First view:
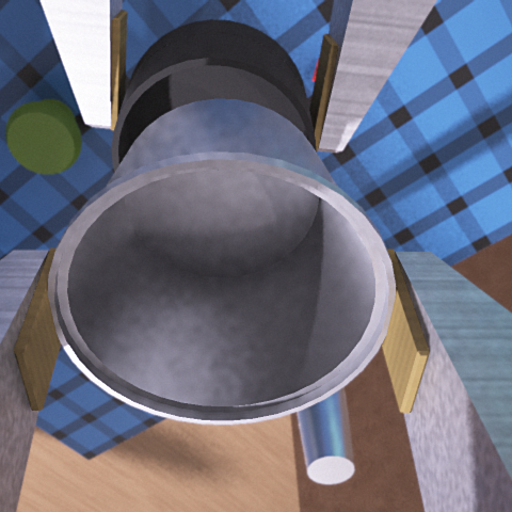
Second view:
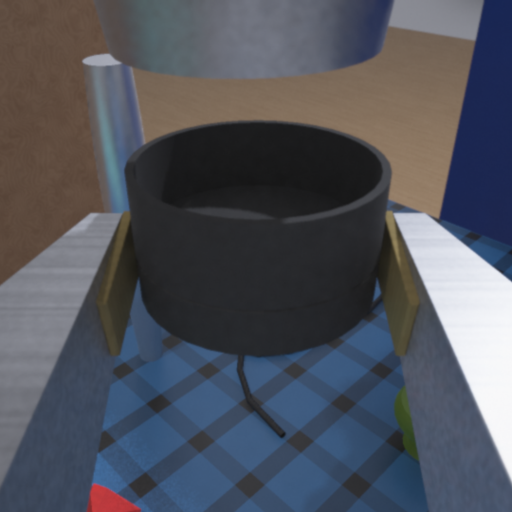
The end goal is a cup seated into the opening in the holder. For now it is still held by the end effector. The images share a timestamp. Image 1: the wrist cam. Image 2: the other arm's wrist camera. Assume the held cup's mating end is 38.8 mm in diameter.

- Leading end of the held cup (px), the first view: [221, 197]
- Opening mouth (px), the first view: [213, 161]
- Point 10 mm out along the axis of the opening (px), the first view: [212, 184]
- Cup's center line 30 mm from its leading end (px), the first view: [221, 299]
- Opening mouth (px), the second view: [258, 161]
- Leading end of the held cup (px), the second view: [246, 42]
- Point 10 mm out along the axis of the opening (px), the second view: [258, 101]
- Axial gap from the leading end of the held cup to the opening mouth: 19 mm
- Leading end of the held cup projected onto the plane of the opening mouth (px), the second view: [247, 168]
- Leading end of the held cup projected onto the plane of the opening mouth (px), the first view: [223, 149]
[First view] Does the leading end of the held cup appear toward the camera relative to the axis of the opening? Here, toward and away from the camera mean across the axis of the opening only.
Yes
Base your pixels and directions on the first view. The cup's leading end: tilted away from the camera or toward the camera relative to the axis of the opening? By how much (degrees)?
Away, 0.7°
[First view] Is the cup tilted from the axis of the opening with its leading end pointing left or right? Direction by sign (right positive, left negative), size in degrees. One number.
-0.9
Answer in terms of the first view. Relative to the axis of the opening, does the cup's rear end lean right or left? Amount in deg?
Right, 0.9°
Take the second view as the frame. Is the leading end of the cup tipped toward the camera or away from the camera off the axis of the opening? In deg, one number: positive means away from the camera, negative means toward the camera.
0.7
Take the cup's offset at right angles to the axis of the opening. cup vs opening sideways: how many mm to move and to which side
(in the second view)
2 mm, right
